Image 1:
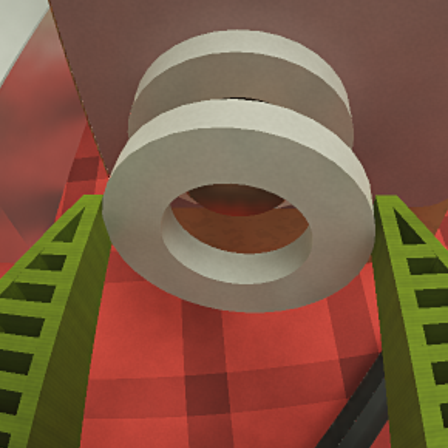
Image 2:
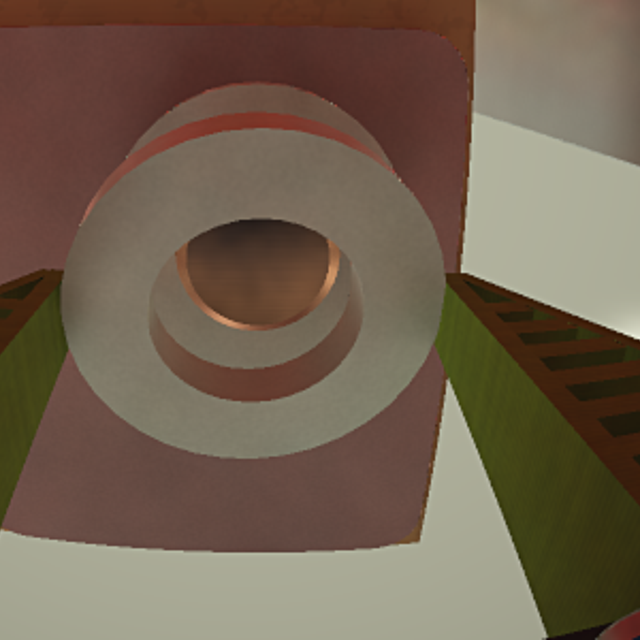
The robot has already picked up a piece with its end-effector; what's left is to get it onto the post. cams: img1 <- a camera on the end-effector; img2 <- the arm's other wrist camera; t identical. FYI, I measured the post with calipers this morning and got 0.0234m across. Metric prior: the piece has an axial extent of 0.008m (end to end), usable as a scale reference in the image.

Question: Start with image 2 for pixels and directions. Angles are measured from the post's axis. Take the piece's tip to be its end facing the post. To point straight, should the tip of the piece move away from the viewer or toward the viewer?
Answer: away
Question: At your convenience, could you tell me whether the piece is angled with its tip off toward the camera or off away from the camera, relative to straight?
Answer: Toward
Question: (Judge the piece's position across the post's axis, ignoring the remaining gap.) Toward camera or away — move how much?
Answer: 2 mm toward the camera.
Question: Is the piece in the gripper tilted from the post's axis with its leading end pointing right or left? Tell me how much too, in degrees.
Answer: left, 3 deg
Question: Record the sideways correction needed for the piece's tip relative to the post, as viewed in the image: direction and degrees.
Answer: Right, 3°
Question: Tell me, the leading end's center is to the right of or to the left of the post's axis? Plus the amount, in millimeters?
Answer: left, 1 mm
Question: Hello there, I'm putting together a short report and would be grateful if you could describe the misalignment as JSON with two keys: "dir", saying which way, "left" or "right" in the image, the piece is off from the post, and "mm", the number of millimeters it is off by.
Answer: {"dir": "left", "mm": 1}
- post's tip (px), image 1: [237, 186]
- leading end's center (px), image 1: [240, 208]
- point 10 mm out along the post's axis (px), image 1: [235, 229]
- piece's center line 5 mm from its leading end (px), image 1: [237, 228]
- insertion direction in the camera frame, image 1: [0.00, -0.76, 0.65]
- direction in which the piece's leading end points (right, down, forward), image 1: [0.07, -0.66, 0.75]
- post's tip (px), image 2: [258, 260]
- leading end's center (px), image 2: [252, 288]
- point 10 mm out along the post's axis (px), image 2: [259, 285]
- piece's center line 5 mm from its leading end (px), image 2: [255, 307]
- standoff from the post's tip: 6 mm
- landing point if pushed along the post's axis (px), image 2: [252, 271]
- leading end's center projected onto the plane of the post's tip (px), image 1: [241, 181]
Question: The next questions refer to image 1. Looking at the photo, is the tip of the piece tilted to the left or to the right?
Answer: To the right.
